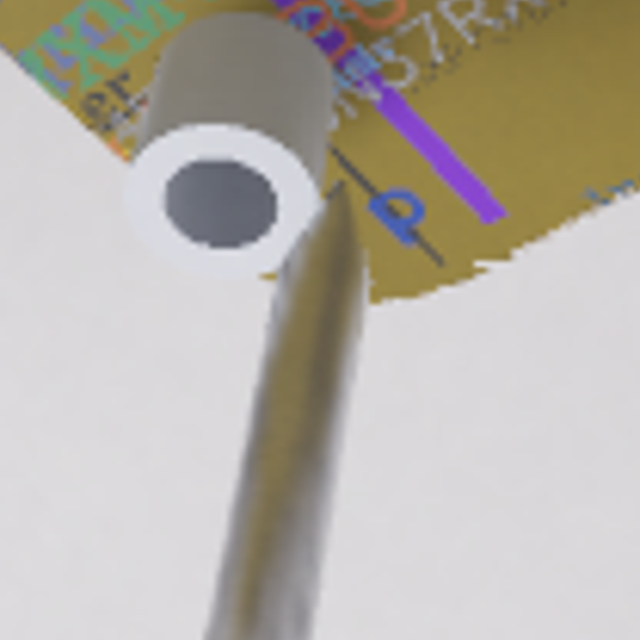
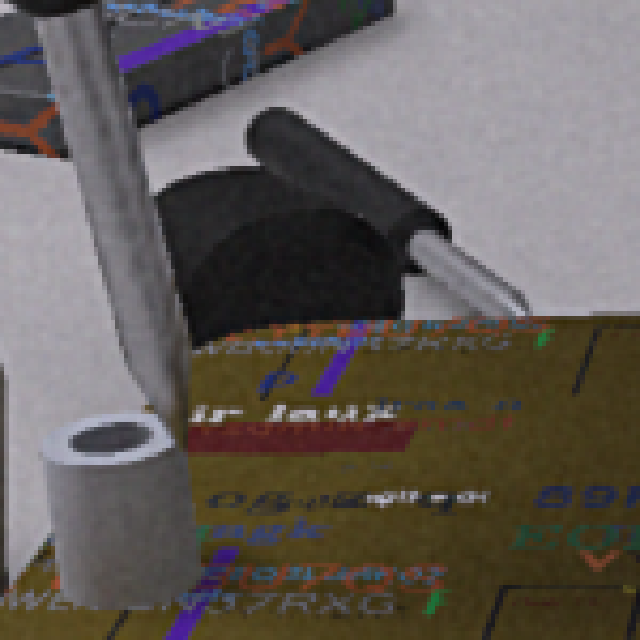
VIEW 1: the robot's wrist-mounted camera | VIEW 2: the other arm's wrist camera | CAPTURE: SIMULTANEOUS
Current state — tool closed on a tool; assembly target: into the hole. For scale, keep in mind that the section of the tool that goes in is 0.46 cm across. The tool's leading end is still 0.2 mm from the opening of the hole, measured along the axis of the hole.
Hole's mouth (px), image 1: (220, 204)
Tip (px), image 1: (341, 184)
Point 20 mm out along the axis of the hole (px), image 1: (165, 477)
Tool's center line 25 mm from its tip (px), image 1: (268, 581)
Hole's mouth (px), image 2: (111, 438)
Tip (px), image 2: (182, 449)
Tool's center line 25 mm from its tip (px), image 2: (94, 106)
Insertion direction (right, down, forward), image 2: [0.16, 0.94, 0.29]
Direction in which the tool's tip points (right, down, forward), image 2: [0.27, 0.92, 0.29]
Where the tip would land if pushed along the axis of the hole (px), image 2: (183, 451)
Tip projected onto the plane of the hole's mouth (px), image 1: (342, 182)

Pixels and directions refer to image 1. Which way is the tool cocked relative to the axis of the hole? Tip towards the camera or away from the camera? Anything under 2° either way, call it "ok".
Towards

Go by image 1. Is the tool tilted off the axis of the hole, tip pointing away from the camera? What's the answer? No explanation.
No

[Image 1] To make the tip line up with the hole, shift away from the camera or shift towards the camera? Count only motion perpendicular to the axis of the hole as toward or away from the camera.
Away

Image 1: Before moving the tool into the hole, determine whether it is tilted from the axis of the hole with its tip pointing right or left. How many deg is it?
Right, 2°

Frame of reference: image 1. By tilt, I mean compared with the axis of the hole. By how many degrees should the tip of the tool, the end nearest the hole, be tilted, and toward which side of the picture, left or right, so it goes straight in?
2° to the left

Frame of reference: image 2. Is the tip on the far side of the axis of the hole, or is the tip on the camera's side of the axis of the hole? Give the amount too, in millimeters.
Camera's side, 4.4 mm

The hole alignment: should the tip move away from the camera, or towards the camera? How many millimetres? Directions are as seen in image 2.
Away, 4.4 mm
